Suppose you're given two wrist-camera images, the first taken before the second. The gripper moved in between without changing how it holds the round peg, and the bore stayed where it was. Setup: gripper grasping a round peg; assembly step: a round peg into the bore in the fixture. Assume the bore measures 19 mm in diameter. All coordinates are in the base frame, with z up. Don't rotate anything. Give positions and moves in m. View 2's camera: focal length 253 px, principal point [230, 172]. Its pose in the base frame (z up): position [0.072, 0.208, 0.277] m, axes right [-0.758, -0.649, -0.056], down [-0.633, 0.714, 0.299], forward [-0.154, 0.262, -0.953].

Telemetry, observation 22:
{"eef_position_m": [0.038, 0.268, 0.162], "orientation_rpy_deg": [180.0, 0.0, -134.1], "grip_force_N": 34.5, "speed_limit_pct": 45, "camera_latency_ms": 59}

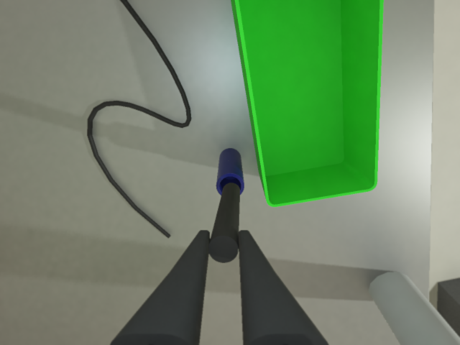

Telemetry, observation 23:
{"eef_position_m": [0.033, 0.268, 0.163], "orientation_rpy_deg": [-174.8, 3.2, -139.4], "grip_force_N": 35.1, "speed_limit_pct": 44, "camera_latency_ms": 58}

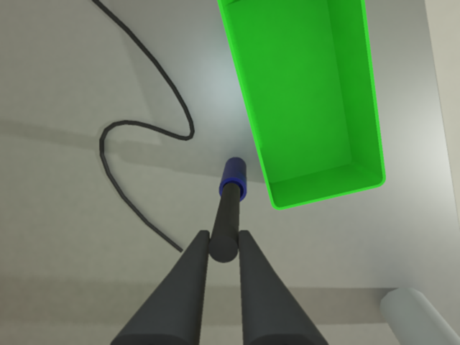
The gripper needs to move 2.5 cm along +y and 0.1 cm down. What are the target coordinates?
[0.033, 0.293, 0.162]
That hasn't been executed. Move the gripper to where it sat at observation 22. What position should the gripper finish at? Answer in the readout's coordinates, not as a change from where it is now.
[0.038, 0.268, 0.162]
